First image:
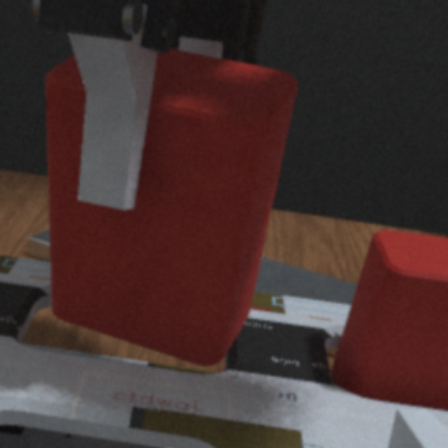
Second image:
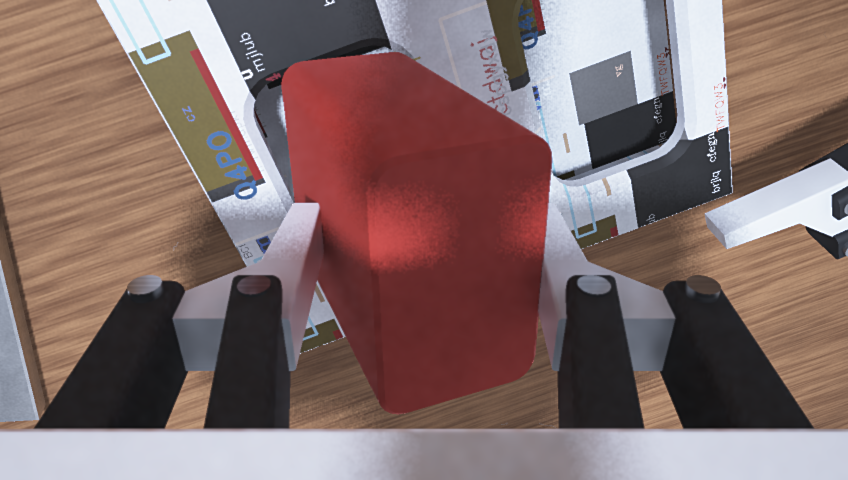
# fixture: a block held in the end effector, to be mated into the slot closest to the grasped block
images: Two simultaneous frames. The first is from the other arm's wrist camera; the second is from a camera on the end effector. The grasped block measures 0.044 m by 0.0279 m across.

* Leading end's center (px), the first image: (150, 312)
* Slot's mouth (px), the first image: (127, 325)
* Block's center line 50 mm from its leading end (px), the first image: (170, 104)
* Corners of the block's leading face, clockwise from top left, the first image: (97, 263), (249, 309), (213, 370), (49, 316)
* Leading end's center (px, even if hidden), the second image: (354, 158)
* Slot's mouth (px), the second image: (361, 171)
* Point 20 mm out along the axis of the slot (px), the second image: (372, 212)
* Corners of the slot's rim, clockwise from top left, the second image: (239, 95), (398, 36), (463, 234), (331, 283)
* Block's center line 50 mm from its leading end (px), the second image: (449, 269)
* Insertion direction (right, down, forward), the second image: [-0.19, -0.50, 0.85]
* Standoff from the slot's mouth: 4.1 mm
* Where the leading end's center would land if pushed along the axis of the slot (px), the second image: (352, 151)
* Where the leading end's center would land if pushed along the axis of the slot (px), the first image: (148, 328)

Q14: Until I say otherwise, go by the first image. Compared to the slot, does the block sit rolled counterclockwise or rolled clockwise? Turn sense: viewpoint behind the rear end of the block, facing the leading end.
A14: Clockwise

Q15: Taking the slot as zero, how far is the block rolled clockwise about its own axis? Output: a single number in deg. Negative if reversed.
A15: 17

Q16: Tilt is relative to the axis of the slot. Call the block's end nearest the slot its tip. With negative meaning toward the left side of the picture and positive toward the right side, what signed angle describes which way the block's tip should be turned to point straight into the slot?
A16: -2°

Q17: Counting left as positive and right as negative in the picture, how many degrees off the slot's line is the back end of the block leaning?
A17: 2°

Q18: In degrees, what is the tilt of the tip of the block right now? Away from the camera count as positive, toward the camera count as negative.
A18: +11°

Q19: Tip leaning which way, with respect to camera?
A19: Away from the camera.

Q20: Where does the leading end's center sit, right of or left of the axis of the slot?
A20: Right

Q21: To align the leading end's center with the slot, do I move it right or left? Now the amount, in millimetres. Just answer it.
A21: Left, 5.4 mm

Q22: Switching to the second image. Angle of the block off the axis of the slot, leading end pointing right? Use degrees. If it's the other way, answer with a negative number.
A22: -12
